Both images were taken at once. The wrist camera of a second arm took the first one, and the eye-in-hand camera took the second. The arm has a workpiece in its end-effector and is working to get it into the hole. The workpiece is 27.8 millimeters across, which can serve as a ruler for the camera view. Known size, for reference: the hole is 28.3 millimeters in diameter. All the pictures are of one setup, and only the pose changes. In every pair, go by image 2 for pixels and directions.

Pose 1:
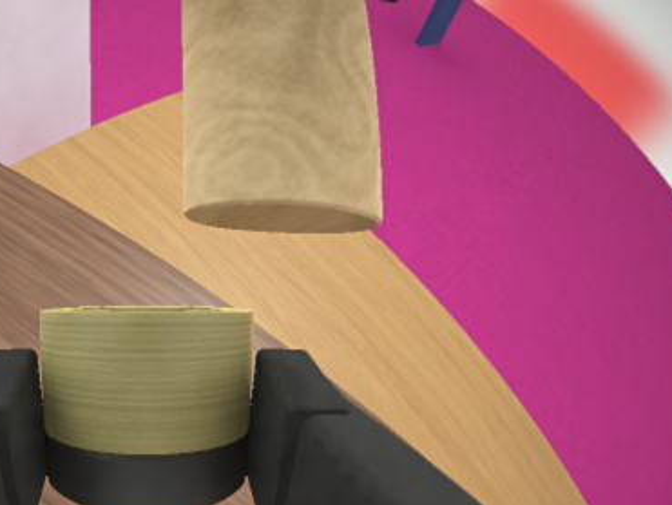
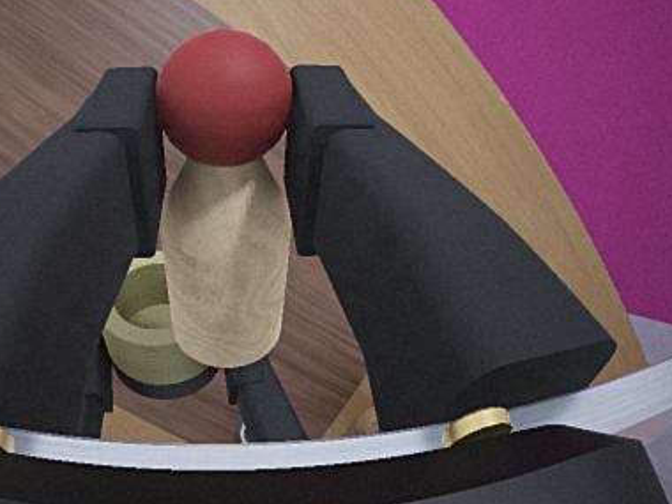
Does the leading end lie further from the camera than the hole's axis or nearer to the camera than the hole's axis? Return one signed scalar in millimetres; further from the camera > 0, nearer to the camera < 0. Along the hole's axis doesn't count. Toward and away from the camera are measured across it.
-25

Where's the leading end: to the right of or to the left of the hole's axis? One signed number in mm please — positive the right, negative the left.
19

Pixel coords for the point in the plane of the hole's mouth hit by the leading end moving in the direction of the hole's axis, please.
(227, 354)

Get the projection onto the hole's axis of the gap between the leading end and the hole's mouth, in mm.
14 mm

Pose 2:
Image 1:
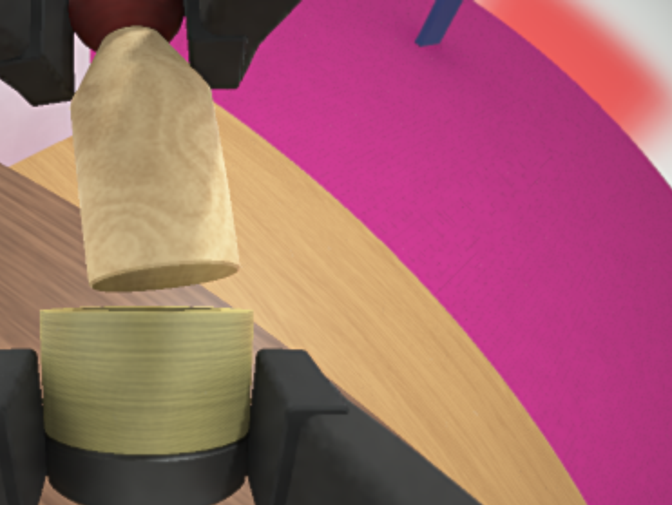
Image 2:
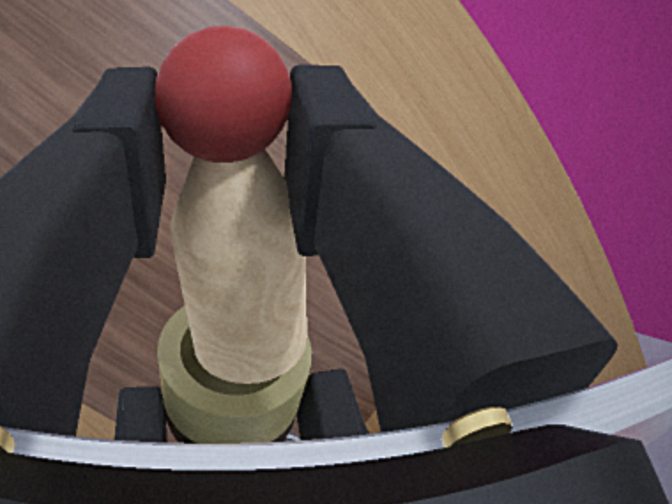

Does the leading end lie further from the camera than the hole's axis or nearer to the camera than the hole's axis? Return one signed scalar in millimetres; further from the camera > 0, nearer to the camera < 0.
-1

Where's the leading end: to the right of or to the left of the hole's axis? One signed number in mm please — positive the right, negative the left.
4

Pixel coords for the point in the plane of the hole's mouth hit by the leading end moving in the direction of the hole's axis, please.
(248, 353)

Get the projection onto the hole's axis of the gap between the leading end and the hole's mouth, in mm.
5 mm

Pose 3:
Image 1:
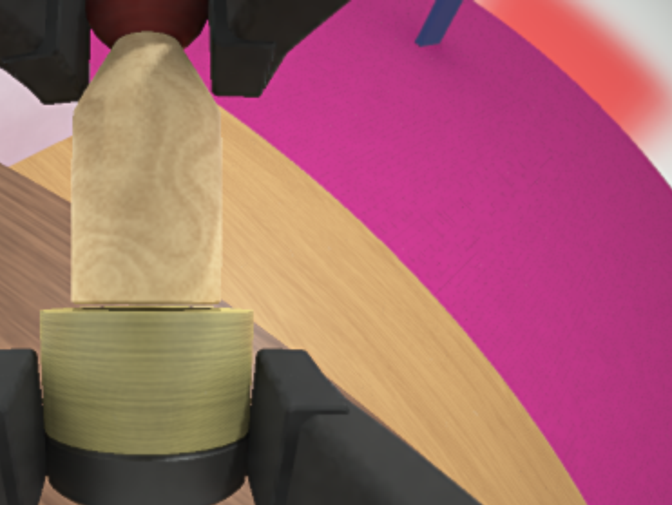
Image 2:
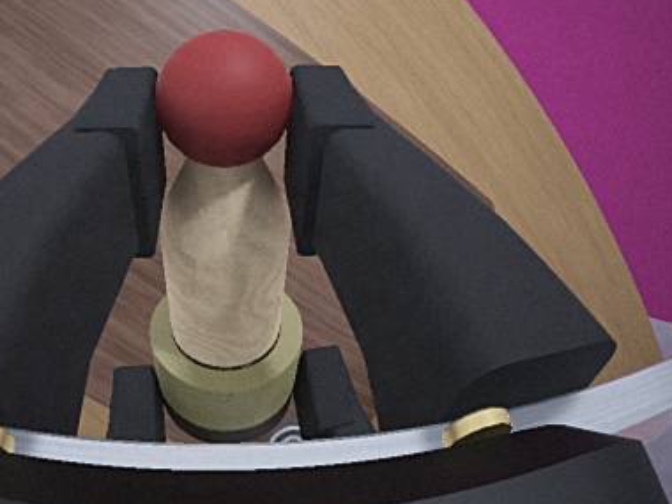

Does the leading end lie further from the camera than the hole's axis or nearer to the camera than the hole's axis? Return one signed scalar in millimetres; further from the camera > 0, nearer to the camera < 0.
0

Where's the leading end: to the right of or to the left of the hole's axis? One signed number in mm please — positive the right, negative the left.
0

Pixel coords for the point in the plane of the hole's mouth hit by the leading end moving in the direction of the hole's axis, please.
(225, 326)

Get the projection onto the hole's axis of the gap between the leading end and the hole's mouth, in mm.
1 mm
